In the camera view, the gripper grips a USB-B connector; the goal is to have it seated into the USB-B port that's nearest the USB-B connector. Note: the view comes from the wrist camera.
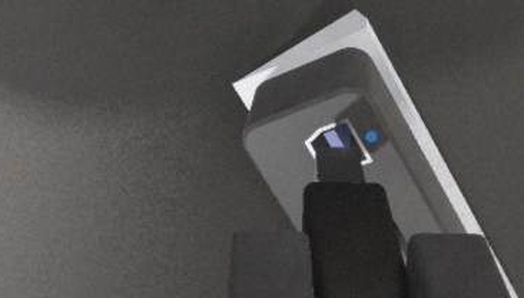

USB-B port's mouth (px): [336, 148]
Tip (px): [335, 165]
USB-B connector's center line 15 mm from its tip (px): [344, 225]
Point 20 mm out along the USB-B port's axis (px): [332, 230]
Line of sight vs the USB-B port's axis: 37 deg
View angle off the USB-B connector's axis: 35 deg
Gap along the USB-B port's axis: 5 mm
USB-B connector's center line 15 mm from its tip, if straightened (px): [332, 229]
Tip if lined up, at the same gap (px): [335, 165]
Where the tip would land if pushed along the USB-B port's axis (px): [336, 148]
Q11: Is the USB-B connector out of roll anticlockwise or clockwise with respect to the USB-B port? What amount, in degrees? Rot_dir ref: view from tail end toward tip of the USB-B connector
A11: 29 deg clockwise
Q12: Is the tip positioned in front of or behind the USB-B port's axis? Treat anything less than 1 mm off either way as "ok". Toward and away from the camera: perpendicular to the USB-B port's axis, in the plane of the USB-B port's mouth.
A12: ok
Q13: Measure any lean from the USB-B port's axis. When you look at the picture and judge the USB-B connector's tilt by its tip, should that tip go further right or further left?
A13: The tip should go further right.
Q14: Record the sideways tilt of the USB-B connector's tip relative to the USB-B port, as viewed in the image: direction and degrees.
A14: Left, 7°
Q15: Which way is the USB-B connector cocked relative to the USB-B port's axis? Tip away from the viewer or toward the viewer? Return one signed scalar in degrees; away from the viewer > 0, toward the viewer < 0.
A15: 4
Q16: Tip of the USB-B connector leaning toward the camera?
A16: No
